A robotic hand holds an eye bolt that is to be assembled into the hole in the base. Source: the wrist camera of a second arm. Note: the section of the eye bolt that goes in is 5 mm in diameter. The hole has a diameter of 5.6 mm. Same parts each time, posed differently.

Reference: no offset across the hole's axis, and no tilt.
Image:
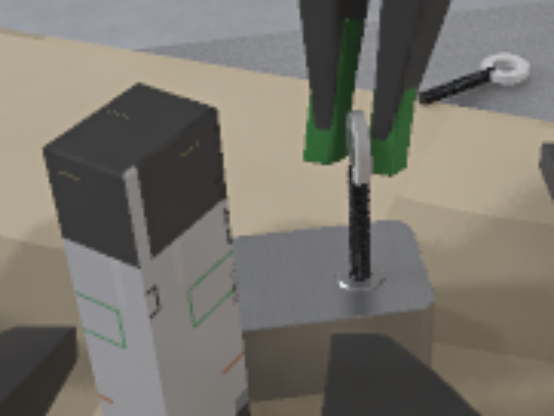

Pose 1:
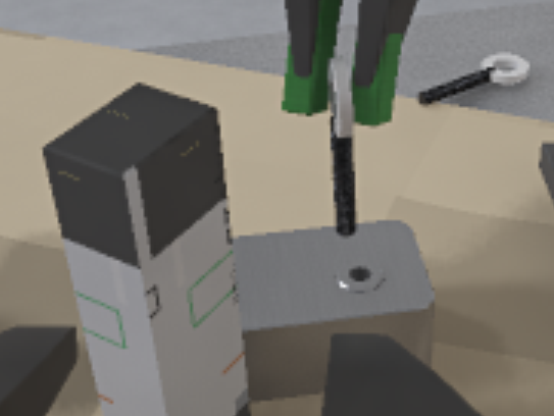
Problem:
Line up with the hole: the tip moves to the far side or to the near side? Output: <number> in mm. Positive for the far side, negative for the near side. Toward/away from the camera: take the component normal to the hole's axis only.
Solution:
+3
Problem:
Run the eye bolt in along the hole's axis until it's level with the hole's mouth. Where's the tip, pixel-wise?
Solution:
[347, 282]
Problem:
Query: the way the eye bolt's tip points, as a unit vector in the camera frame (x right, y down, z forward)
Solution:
[0.03, 0.73, 0.68]

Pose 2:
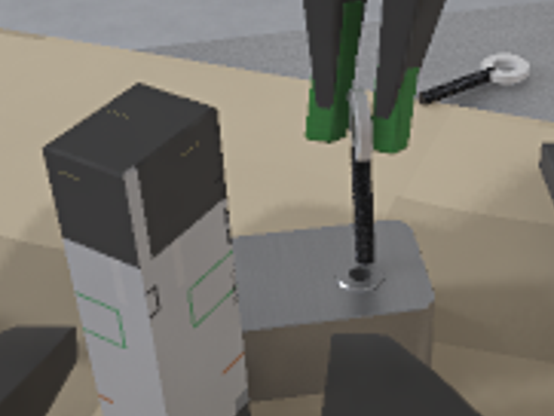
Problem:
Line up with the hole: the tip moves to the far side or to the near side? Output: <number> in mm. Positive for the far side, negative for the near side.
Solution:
-4
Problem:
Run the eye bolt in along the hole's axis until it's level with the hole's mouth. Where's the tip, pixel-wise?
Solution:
[365, 264]
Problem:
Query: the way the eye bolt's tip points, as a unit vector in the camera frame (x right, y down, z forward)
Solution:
[0.04, 0.84, 0.55]

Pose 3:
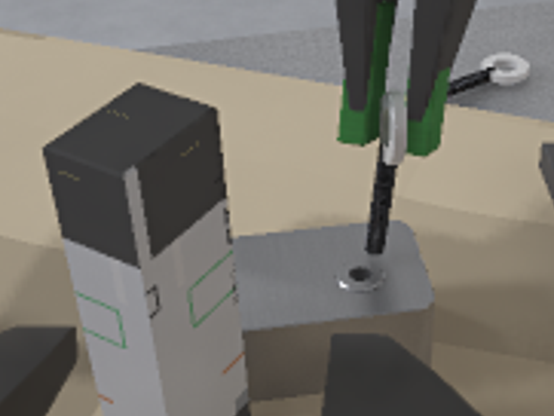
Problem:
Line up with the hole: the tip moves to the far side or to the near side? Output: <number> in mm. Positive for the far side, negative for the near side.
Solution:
-7
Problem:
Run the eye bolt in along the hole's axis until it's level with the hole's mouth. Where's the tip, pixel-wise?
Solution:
[374, 256]
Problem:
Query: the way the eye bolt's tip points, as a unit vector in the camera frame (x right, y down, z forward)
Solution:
[-0.10, 0.73, 0.67]

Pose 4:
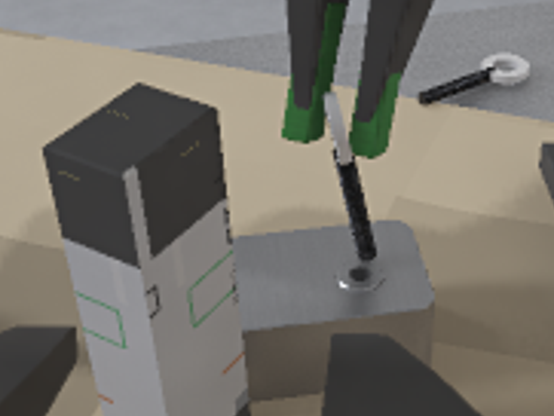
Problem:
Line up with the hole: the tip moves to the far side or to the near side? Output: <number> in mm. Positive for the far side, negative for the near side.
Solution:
-5
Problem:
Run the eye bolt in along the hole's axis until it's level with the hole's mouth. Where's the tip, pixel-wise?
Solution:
[367, 259]
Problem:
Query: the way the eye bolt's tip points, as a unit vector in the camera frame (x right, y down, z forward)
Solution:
[0.20, 0.78, 0.60]

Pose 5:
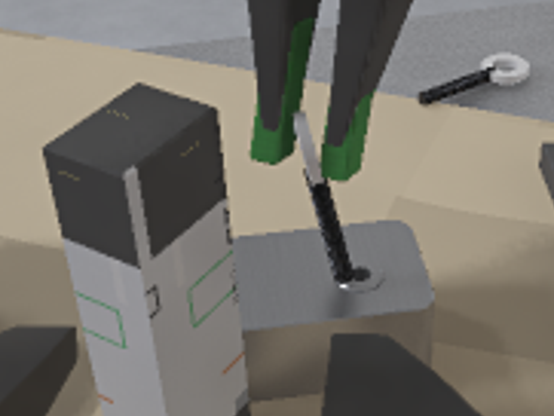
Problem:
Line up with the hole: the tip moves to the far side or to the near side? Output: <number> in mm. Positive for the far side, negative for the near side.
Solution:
+3
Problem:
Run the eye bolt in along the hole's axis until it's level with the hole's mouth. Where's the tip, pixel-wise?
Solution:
[344, 283]
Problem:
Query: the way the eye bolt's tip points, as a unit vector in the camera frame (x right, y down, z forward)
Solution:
[0.22, 0.79, 0.57]

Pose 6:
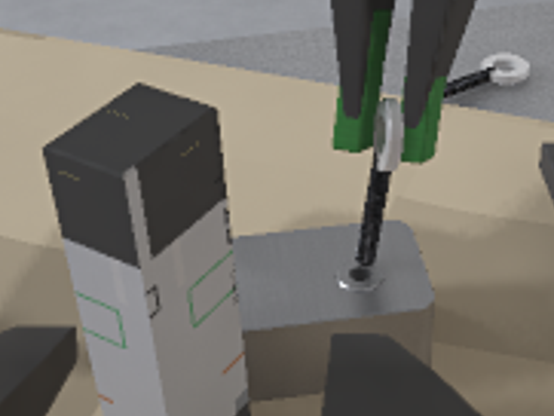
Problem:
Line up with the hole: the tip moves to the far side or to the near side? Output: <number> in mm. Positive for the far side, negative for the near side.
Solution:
-4
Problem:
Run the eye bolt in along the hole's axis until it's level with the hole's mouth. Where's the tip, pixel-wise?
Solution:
[365, 263]
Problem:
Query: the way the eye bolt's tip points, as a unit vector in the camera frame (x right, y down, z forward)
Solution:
[-0.13, 0.76, 0.64]

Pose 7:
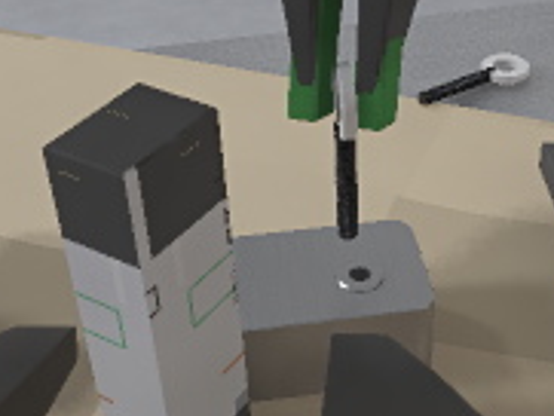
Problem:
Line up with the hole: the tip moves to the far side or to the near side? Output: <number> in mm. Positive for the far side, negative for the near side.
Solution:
0
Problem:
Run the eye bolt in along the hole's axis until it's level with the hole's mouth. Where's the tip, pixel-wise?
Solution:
[348, 274]
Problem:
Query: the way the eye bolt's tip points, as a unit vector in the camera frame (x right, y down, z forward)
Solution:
[0.02, 0.75, 0.66]
